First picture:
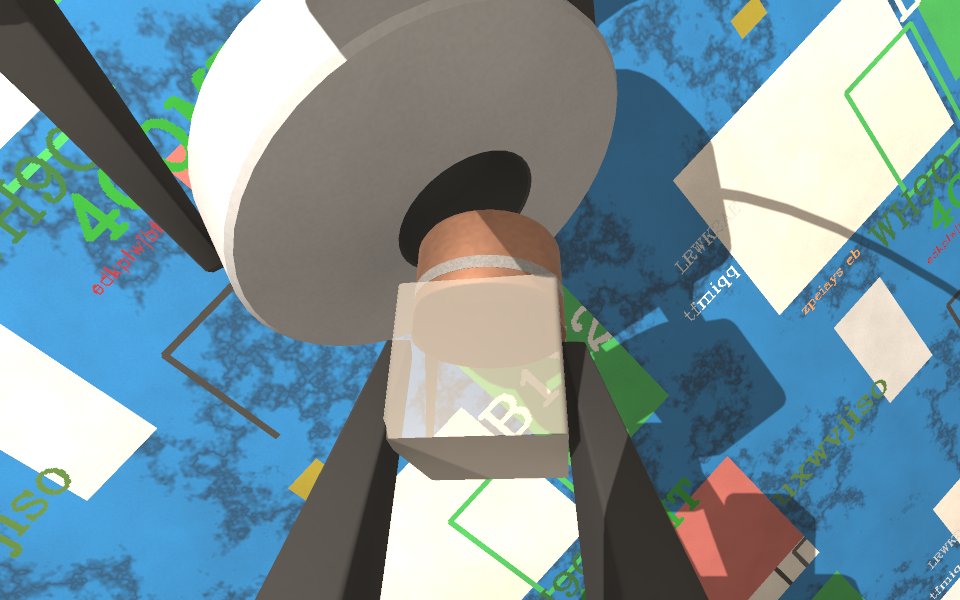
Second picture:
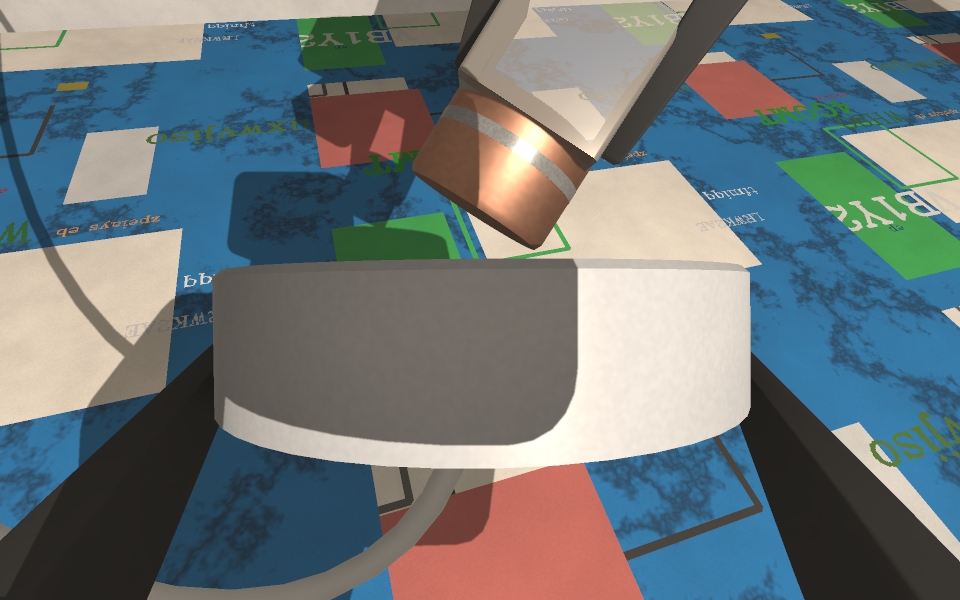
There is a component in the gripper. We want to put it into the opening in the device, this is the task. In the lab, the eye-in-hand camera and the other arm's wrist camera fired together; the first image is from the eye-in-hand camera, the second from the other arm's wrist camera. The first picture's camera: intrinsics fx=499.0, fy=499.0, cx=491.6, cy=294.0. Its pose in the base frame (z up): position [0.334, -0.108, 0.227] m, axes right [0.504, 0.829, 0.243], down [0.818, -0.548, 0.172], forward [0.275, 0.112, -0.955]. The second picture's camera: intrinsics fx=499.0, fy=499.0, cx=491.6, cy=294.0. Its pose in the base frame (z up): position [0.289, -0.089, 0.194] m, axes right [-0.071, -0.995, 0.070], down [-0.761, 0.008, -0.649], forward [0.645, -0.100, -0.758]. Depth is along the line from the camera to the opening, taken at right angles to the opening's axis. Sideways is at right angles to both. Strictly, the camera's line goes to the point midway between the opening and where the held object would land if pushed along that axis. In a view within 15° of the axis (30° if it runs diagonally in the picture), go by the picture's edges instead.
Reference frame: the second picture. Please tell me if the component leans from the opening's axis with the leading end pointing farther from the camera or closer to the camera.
farther
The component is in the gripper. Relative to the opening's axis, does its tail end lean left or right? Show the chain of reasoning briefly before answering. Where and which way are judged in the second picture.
Leading end at (474, 211)
30 mm back along its center line: (572, 53)
If it were straight, that would be at (472, 29)
The difference has a component of 98.8 px right
At about 6.1 px/mm, that's 98.8 / 6.1 = 16.2 mm
Its tail end leans asin(16.2 / 30) = 33° that way, so its leading end points left
Answer: right
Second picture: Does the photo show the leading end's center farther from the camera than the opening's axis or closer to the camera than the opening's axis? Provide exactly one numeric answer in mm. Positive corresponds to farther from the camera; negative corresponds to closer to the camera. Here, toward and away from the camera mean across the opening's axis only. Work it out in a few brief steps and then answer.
The second picture: leading end at (474, 211), opening at (465, 273)
The first picture: leading end at (489, 252), opening at (468, 215)
Let g be the gap along the axis, d the offset away from the second picture's camera, and s the offset to the right in the second picture
s ≈ 1.5 mm
In the second picture it looks 10.2 mm out along the axis: 1.0 g - 0.03 d = 10.2
In the first picture it looks 7.5 mm out along the axis: 0.83 g + 0.54 d - 0.14 s = 7.5
Solving: g = 10.2 mm, d = -1.3 mm
Answer: -1.3
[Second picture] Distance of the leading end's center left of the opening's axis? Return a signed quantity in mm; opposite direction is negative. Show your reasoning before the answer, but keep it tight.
Leading end at (474, 211), opening at (465, 273)
Gap along the axis ≈ 10.1 mm
Pushed straight in, it lands at (474, 272)
Its miss has a component of 9.2 px right
Scale that way ≈ 5.99 px/mm
Offset = 9.2 / 5.99 = 1.5 mm
Answer: -1.5
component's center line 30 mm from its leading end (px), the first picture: (488, 417)
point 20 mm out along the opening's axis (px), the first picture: (528, 291)
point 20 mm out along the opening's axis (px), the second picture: (464, 154)
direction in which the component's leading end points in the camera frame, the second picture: [-0.53, 0.84, 0.06]
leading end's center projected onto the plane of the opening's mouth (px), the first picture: (460, 215)
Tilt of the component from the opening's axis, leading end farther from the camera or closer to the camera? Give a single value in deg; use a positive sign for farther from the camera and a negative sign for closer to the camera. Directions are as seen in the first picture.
+13
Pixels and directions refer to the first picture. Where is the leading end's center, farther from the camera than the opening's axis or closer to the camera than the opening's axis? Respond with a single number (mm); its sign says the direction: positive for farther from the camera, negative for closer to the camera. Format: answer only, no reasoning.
-1.7
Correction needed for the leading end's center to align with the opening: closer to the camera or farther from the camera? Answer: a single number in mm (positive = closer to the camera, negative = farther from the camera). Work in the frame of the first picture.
-1.7
